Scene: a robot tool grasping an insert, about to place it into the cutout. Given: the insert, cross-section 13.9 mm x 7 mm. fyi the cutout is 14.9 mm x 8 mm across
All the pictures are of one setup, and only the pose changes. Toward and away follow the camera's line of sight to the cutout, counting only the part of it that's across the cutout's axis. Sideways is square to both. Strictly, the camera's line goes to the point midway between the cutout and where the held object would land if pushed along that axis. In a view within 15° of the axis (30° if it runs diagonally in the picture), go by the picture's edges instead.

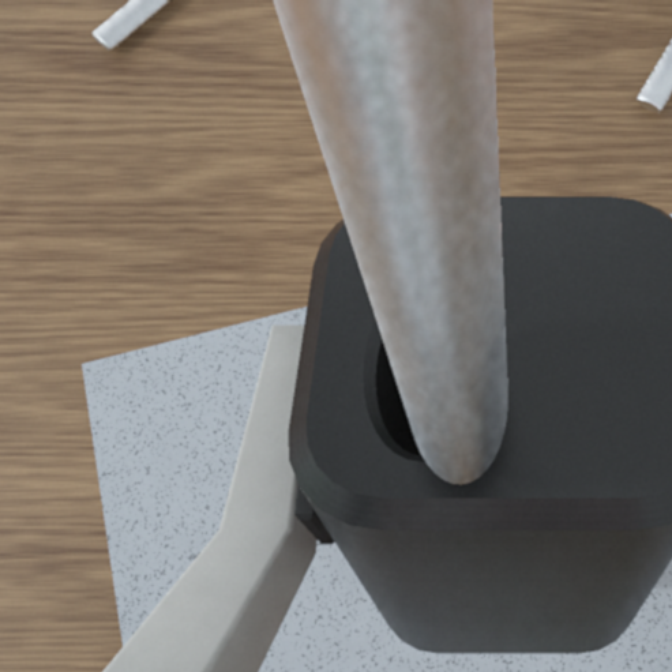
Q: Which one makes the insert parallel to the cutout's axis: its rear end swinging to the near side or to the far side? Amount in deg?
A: 2° to the far side
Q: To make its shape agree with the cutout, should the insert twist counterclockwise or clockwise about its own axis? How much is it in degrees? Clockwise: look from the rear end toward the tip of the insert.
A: 4° clockwise
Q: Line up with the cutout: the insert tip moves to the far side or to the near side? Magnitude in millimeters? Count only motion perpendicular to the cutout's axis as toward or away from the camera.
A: 4.4 mm to the far side
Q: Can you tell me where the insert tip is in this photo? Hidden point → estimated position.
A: [458, 396]
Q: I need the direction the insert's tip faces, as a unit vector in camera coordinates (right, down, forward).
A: [0.02, 0.43, 0.90]

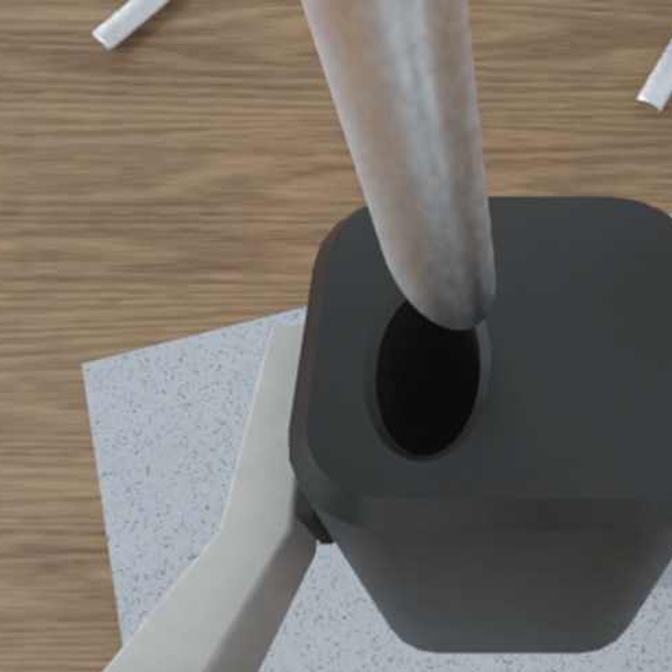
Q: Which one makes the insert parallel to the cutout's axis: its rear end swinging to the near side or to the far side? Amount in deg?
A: 3° to the far side
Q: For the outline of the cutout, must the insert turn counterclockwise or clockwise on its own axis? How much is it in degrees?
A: 22° clockwise
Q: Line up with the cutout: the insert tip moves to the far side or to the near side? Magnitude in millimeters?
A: 3.9 mm to the near side
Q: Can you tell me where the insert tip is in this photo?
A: [437, 255]
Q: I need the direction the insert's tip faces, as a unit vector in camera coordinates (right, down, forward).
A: [0.04, 0.41, 0.91]

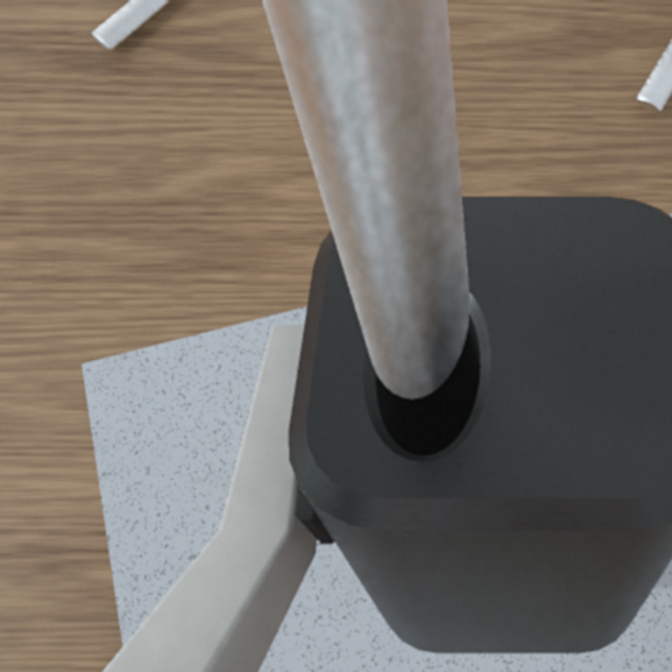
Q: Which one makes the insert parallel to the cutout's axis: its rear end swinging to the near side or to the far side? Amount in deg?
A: 0°
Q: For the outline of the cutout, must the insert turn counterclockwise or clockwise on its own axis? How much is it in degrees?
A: 0°
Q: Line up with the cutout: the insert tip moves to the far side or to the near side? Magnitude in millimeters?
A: 0.0 mm
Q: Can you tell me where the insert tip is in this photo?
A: [419, 316]
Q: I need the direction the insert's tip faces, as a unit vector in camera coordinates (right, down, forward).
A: [0.00, 0.47, 0.88]

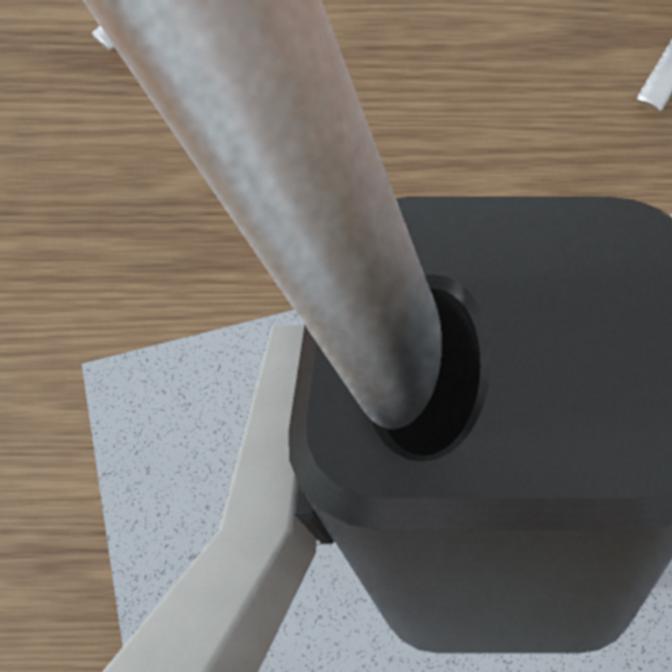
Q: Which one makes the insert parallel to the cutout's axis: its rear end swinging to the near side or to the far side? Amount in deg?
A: 1° to the far side
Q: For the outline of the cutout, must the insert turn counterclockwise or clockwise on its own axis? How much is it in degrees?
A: 5° clockwise
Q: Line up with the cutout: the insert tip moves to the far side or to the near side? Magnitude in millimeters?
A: 0.6 mm to the near side
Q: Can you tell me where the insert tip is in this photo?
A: [397, 348]
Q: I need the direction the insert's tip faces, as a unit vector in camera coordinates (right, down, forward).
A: [0.12, 0.43, 0.90]

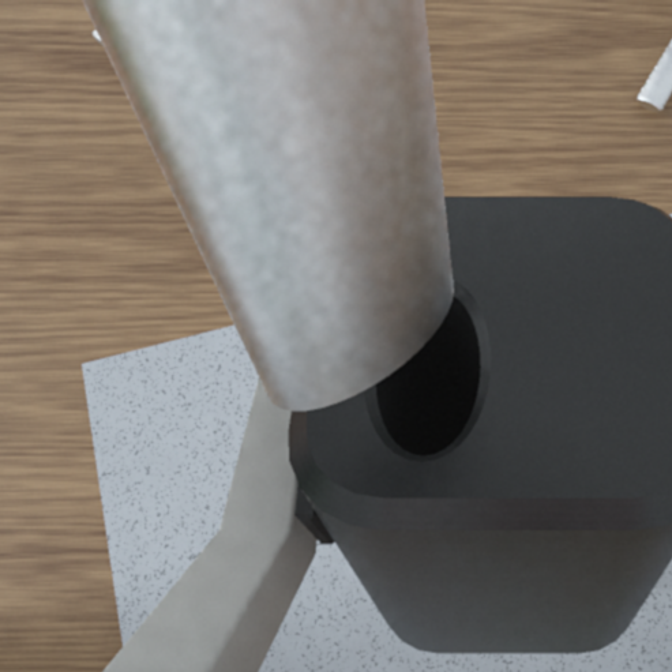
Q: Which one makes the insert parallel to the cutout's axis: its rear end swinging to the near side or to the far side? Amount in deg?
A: 6° to the near side
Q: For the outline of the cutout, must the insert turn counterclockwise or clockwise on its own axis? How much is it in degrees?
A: 42° counterclockwise
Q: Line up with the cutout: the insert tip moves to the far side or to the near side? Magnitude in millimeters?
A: 3.8 mm to the far side
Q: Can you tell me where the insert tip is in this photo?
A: [366, 342]
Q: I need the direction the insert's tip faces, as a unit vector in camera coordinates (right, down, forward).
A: [0.01, 0.57, 0.82]

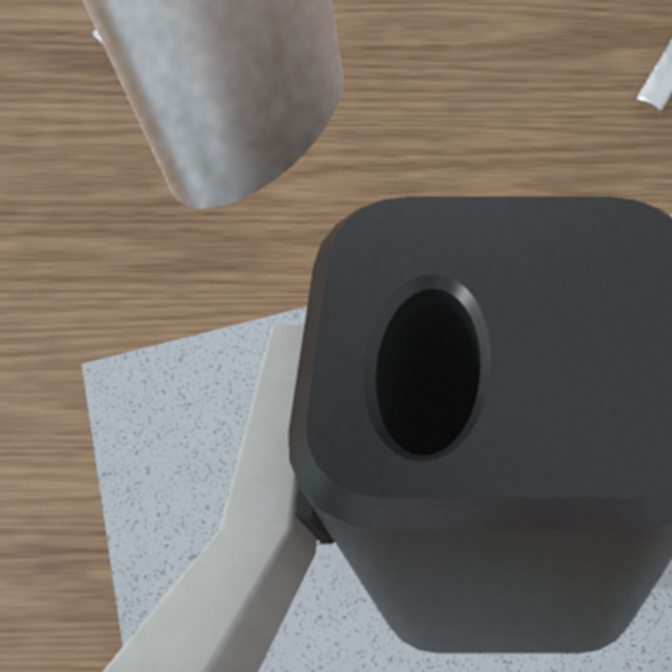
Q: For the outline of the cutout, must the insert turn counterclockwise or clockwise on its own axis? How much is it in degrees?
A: 23° counterclockwise
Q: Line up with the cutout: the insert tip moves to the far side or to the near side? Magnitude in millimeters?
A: 5.8 mm to the near side
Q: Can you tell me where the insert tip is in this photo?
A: [264, 134]
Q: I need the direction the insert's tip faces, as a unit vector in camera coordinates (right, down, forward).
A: [-0.05, 0.48, 0.88]

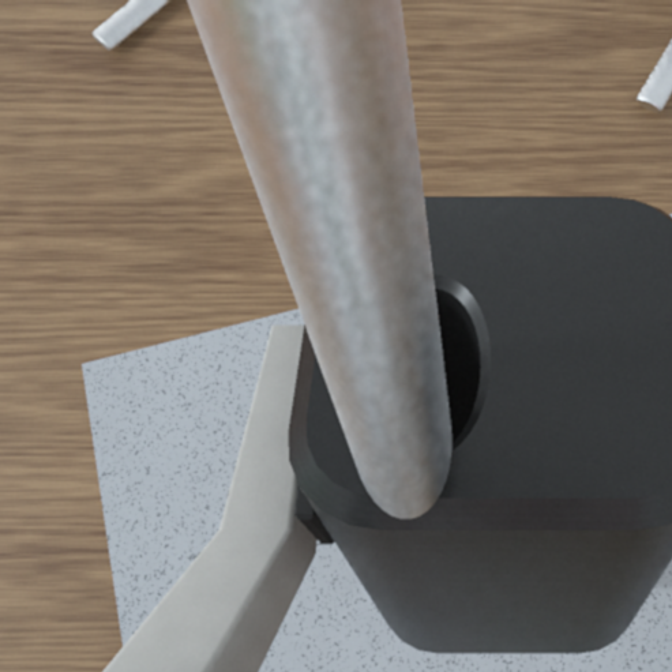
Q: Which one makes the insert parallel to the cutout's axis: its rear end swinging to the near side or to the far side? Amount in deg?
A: 3° to the near side
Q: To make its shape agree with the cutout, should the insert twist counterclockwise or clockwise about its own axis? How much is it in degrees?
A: 9° clockwise
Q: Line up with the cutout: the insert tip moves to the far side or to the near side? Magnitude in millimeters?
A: 5.8 mm to the far side
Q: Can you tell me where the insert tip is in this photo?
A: [402, 434]
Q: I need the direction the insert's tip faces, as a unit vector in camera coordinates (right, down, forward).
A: [-0.01, 0.52, 0.86]

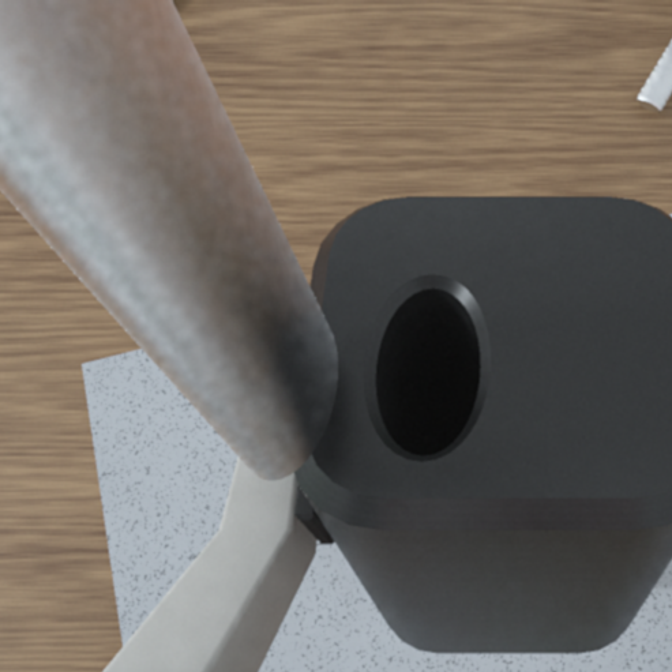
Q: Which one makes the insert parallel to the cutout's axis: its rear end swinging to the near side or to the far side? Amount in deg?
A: 2° to the near side
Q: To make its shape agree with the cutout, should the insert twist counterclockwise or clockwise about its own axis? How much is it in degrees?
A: 1° counterclockwise
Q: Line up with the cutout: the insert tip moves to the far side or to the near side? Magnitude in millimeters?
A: 0.4 mm to the far side
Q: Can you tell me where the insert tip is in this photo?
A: [292, 395]
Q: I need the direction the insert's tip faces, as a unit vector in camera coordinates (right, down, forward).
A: [0.07, 0.48, 0.87]
